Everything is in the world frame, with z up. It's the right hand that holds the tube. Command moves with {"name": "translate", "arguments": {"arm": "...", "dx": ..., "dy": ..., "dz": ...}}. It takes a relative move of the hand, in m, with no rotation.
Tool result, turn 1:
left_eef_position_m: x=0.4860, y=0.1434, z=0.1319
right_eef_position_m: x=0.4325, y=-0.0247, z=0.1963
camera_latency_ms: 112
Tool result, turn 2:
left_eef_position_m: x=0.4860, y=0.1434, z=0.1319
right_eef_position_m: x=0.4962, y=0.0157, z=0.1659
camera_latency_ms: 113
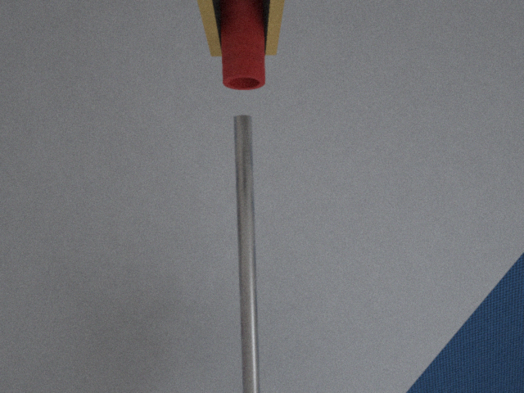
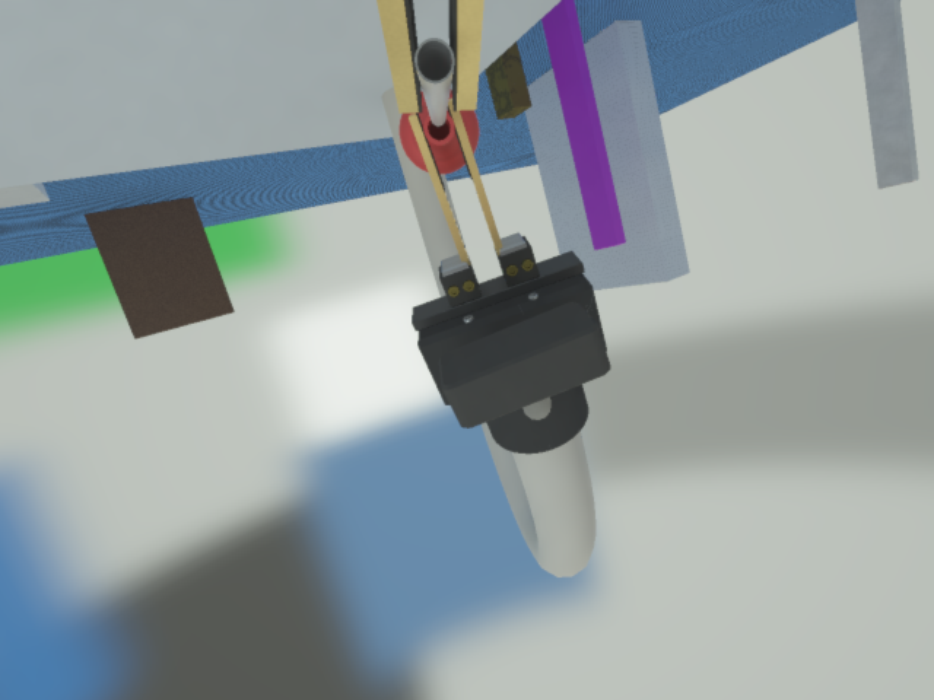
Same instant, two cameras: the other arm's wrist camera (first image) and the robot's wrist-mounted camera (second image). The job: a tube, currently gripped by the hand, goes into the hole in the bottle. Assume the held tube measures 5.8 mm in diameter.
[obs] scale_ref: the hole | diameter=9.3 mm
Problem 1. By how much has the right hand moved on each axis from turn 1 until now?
x=0.0637, y=0.0404, z=-0.0304

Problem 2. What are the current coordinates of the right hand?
x=0.4962, y=0.0157, z=0.1659

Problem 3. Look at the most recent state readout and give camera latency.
113 ms
